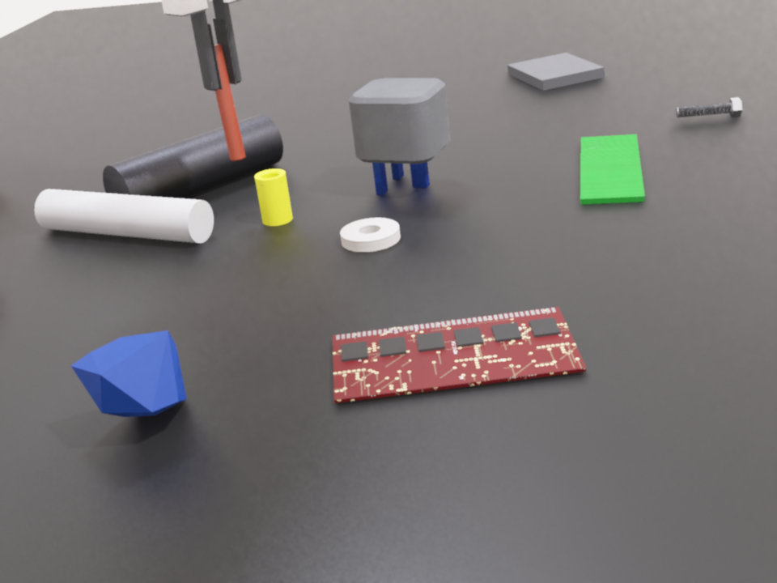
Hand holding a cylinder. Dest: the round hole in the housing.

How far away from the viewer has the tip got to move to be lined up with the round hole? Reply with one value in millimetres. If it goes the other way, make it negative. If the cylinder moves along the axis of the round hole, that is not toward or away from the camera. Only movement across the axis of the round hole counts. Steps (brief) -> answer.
Tip at (238, 159), round hole at (269, 174)
Gap along the axis ≈ 8.1 mm
Pushed straight in, it lands at (241, 174)
Its miss has a component of 4.4 px away from the viewer
Scale that way ≈ 0.66 px/mm
Offset = 4.4 / 0.66 = 6.7 mm
So: -6.7
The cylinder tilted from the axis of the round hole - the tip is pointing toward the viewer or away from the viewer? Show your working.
Tip at (238, 159)
30 mm back along its center line: (224, 97)
If it were straight, that would be at (227, 98)
The difference has a component of 2.4 px away from the viewer
At about 0.53 px/mm, that's 2.4 / 0.53 = 4.5 mm
Its tail end leans asin(4.5 / 30) = 9° that way, so its tip points toward the viewer
So: toward
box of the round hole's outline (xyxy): [260, 171, 279, 177]
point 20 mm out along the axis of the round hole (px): (263, 134)
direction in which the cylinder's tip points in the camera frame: [0.18, 0.94, 0.30]
